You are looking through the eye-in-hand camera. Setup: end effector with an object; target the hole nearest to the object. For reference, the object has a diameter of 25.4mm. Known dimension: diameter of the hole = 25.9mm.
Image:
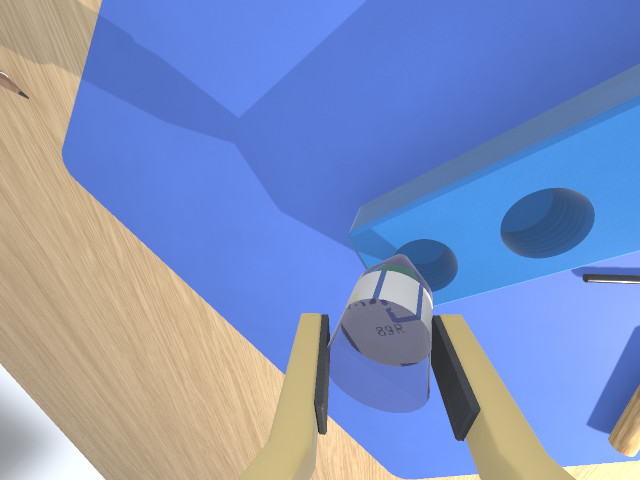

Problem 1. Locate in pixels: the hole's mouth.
(423, 267)
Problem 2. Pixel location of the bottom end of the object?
(400, 260)
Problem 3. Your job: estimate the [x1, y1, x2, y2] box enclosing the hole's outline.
[391, 239, 458, 292]
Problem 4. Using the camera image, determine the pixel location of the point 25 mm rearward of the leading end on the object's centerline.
(391, 299)
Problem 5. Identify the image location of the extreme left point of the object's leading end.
(393, 260)
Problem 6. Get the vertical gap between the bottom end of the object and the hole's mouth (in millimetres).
0.6
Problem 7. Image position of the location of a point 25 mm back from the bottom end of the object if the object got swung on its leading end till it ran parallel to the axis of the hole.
(401, 298)
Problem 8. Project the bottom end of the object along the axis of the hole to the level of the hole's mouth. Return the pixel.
(400, 259)
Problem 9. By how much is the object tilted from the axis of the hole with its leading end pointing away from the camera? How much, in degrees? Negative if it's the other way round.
-1.1
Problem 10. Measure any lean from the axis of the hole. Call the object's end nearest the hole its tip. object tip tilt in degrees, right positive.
7.7
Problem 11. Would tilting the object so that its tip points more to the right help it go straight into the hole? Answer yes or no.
no
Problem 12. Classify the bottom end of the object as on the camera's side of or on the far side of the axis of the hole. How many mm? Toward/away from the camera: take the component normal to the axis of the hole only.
4.2 mm to the camera's side
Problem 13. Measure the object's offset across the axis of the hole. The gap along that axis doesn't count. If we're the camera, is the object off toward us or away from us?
toward us
